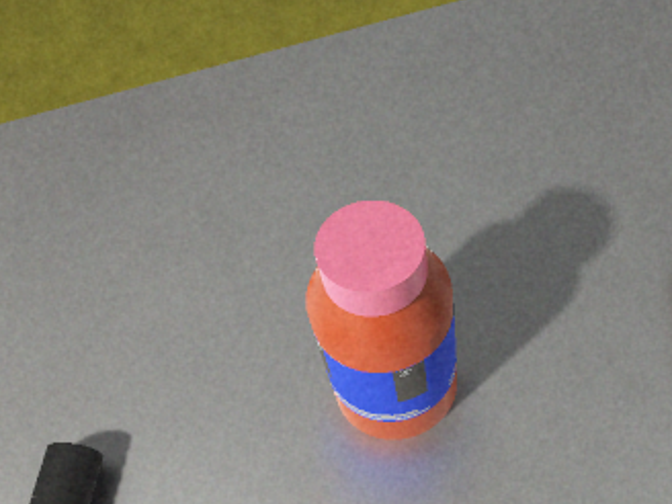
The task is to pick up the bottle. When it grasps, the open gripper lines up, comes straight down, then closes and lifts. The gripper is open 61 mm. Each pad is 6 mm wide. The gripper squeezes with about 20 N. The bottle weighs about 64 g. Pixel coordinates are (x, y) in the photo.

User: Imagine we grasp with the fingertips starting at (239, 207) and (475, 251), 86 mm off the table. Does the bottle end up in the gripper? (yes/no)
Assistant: no
